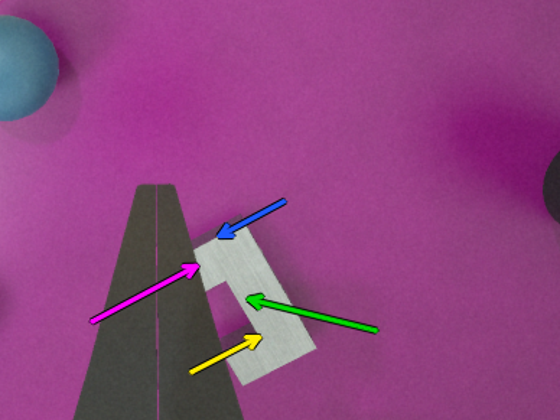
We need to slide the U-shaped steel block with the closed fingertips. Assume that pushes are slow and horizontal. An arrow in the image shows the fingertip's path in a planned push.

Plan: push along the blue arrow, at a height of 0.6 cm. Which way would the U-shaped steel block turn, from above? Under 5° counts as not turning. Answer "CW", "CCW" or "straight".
CCW
